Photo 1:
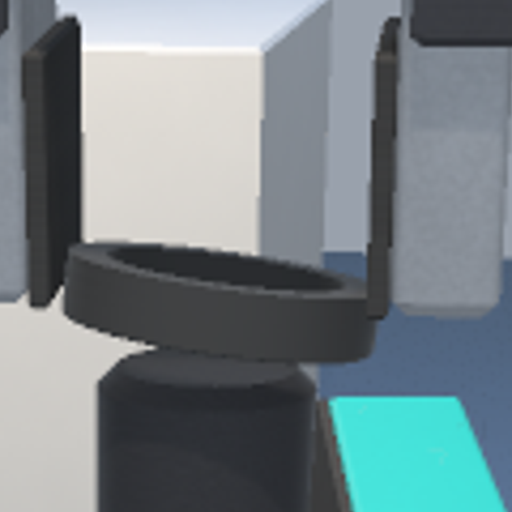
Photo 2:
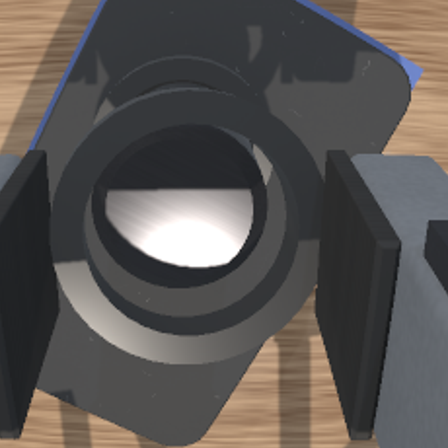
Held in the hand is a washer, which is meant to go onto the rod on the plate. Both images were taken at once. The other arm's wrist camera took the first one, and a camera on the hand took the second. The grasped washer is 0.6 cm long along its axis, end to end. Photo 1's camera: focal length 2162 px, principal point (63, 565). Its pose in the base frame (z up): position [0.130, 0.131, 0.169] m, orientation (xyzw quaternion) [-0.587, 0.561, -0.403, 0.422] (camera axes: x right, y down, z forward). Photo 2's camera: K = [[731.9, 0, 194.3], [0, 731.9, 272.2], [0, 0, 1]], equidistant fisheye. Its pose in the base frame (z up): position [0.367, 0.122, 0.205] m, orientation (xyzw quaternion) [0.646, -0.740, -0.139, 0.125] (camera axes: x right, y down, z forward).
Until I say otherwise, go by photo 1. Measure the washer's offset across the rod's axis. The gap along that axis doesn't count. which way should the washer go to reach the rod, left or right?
left

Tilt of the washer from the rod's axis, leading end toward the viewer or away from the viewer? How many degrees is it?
Toward, 4°

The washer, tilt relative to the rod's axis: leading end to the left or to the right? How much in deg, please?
Left, 7°

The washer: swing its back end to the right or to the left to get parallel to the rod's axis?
Left

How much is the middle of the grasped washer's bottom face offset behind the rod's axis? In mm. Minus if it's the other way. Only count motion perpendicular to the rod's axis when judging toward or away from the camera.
-0.2
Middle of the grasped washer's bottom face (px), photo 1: (216, 332)
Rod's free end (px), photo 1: (206, 365)
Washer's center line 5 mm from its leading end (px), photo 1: (223, 282)
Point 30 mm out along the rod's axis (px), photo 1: (213, 58)
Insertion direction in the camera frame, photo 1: [0.00, 0.95, 0.32]
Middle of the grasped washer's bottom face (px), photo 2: (186, 220)
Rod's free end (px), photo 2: (179, 211)
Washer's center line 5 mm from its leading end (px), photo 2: (191, 230)
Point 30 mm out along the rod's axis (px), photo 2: (174, 315)
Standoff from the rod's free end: 3.5 mm
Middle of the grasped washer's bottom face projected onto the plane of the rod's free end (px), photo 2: (186, 212)
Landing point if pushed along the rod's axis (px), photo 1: (215, 366)

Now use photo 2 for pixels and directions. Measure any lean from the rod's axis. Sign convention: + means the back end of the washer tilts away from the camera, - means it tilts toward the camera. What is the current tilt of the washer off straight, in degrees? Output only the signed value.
-5

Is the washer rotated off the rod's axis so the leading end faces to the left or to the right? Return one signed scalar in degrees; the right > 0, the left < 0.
-6
